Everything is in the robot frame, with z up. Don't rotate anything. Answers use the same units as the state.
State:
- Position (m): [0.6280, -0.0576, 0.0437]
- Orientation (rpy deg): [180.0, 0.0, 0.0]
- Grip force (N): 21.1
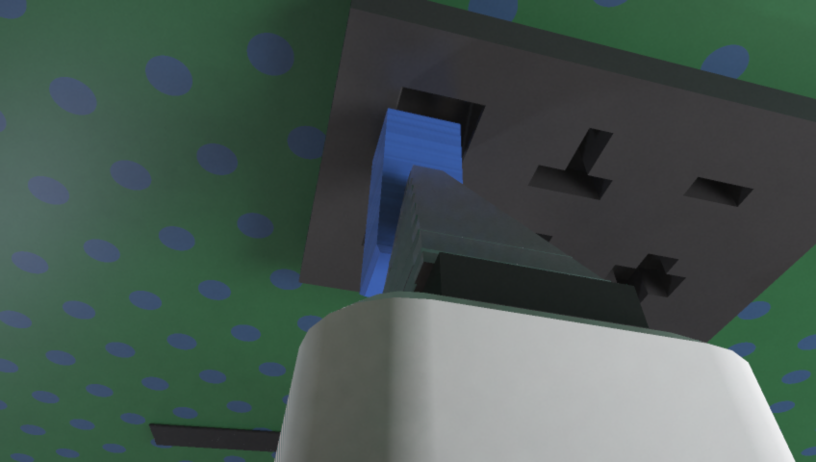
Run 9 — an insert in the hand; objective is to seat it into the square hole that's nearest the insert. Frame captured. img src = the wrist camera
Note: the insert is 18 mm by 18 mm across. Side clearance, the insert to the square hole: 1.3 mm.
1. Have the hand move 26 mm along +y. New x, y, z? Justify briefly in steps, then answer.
Now at [0.6280, -0.0576, 0.0437]
Move by [0.0000, 0.0260, 0.0000]
x: 0.6280 + 0.0000 = 0.6280
y: -0.0576 + 0.0260 = -0.0316
z: 0.0437 + 0.0000 = 0.0437
So: [0.6280, -0.0316, 0.0437]

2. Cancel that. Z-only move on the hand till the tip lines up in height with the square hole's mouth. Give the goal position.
[0.6280, -0.0576, 0.0408]
